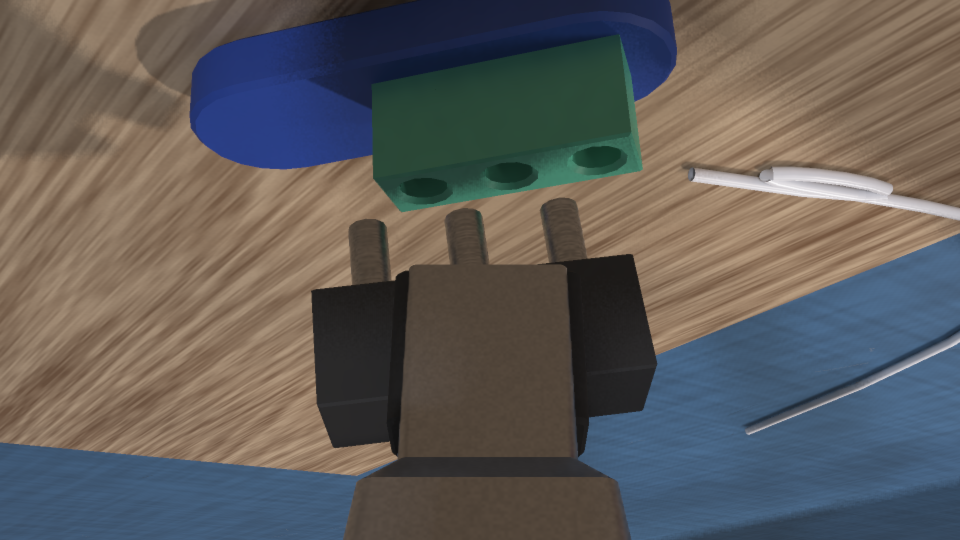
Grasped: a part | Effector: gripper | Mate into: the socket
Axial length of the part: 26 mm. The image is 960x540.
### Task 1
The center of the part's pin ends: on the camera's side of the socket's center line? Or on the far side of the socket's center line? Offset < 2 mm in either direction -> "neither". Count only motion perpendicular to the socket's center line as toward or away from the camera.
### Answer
camera's side
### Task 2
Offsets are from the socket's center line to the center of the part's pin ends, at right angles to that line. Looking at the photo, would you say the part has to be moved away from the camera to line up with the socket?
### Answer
Yes
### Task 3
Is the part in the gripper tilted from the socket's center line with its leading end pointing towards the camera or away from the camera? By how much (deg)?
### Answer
7° away
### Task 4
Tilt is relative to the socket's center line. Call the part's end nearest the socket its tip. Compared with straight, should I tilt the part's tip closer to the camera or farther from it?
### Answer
Closer to the camera.
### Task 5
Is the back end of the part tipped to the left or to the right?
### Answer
right
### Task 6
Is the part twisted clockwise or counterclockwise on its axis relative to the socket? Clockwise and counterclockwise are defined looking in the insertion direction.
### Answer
clockwise
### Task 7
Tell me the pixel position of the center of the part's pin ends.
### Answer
[463, 218]
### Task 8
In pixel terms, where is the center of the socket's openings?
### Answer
[508, 176]
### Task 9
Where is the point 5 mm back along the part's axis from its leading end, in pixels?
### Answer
[468, 252]
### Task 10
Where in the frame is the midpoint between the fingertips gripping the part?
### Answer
[488, 345]
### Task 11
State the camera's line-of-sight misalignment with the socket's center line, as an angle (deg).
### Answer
62
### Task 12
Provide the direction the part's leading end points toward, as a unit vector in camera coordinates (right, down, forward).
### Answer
[-0.13, -0.86, 0.50]
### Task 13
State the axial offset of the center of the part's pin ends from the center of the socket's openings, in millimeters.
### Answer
9
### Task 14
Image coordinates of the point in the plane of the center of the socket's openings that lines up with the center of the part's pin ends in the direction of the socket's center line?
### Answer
[460, 154]
